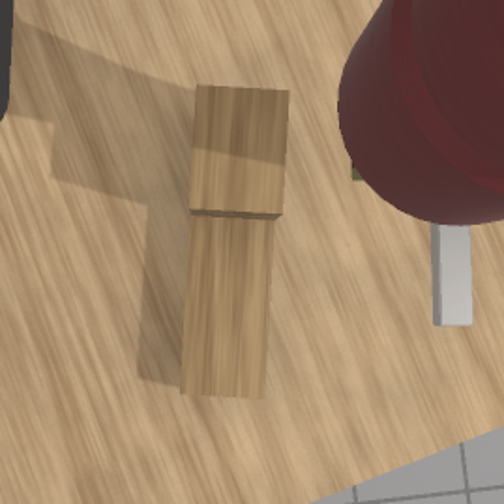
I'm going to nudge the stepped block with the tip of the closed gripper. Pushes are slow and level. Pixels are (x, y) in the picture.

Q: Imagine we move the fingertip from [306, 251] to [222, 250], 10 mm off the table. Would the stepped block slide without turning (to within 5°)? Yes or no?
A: No
